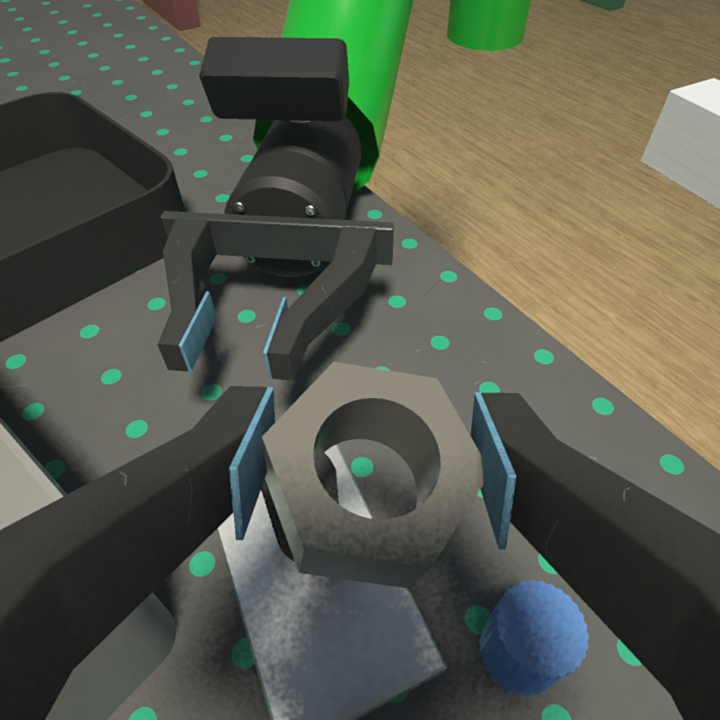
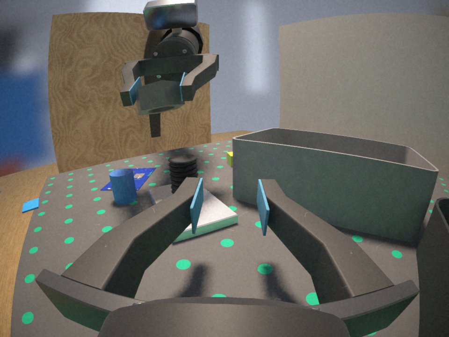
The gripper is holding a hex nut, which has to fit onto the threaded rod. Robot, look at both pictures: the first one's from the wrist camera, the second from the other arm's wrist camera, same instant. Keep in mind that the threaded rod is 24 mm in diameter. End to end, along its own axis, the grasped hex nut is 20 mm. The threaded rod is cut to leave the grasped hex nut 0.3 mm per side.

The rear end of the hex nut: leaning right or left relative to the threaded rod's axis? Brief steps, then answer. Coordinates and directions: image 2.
Bottom at (160, 109)
20 mm back along its center line: (157, 88)
If it were straight, that would be at (160, 87)
The difference has a component of 2.6 px left
At about 1.12 px/mm, that's 2.6 / 1.12 = 2.3 mm
Its rear end leans asin(2.3 / 20) = 7° that way, so its bottom points right
=> left
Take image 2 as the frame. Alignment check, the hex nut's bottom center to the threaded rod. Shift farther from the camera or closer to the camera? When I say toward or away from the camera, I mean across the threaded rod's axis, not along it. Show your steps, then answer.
Image 2: bottom at (160, 109), threaded rod at (182, 157)
Image 1: bottom at (363, 490), threaded rod at (298, 476)
Let g be the gap along the axis, d the offset away from image 2's camera, and s the offset to the right in image 2
s ≈ -15.6 mm
In image 2 it looks 43.4 mm out along the axis: 0.97 g + 0.25 d + 0.01 s = 43.4
In image 1 it looks -6.1 mm out along the axis: 0.48 g - 0.87 d + 0.07 s = -6.1
Solving: g = 38.0 mm, d = 26.7 mm
=> closer
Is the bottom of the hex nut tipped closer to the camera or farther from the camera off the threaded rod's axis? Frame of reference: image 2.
closer
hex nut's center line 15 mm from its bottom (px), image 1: (373, 465)
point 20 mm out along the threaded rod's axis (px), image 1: (291, 441)
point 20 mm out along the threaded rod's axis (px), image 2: (181, 132)
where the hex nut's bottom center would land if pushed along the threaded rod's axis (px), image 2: (163, 151)
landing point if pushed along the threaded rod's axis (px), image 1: (363, 553)
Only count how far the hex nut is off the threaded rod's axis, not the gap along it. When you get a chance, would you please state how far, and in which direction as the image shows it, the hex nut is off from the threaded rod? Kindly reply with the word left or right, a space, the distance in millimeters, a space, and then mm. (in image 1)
right 16.2 mm
